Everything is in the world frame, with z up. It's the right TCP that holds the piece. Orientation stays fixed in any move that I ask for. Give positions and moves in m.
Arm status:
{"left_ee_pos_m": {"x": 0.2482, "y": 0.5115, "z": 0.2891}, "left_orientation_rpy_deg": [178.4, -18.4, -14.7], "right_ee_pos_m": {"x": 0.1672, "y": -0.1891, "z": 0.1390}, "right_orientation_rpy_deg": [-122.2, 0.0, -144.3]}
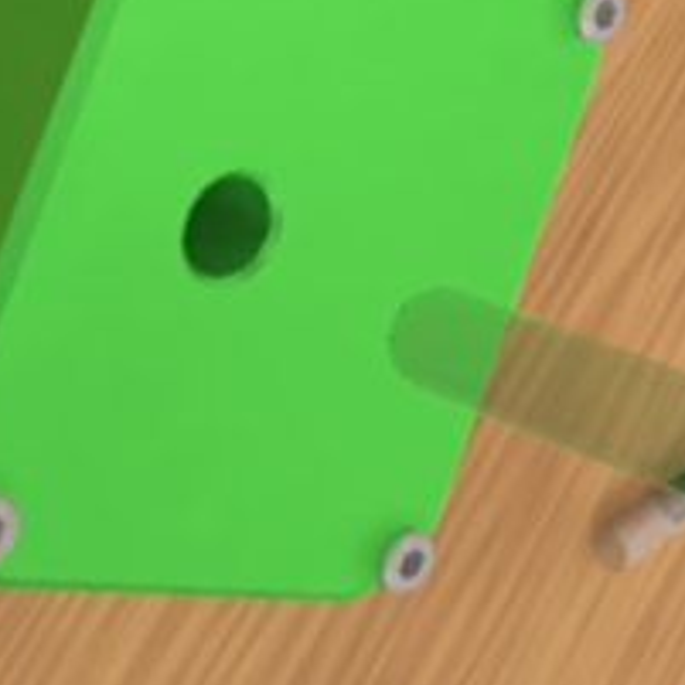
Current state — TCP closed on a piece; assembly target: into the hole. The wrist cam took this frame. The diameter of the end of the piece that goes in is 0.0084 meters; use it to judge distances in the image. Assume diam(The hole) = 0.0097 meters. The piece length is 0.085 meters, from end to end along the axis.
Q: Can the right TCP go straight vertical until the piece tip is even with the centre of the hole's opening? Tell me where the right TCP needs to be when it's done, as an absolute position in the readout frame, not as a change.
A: {"x": 0.1672, "y": -0.1891, "z": 0.1106}
